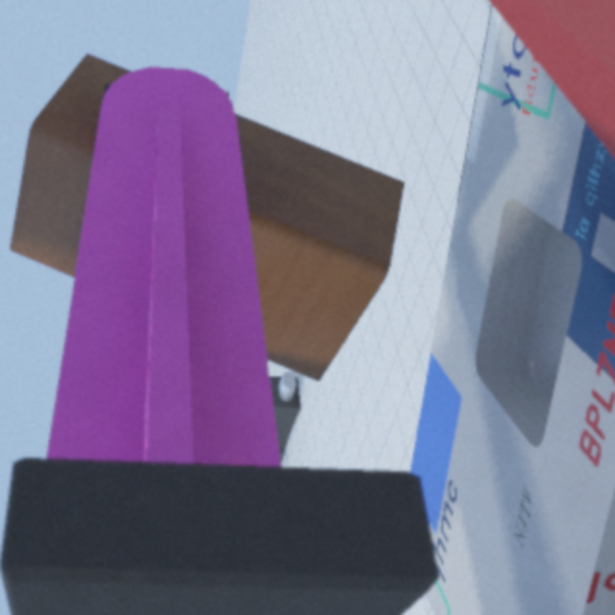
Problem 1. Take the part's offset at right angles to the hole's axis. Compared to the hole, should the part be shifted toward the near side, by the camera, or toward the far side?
Toward the near side, 10.0 mm.
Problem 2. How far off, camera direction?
10.0 mm too far from the camera.
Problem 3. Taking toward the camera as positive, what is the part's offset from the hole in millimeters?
-10.0 mm
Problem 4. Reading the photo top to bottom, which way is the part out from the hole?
Toward the top
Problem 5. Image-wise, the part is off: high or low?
High
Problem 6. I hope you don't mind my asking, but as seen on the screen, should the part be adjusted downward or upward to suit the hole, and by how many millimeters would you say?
Downward, 3.9 mm
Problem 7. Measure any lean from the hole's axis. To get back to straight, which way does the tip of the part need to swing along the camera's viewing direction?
Away from the camera
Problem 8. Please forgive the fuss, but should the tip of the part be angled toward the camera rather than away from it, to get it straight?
No
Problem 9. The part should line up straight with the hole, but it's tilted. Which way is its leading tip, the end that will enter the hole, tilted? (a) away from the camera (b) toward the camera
b
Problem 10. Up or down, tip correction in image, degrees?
Up 20°
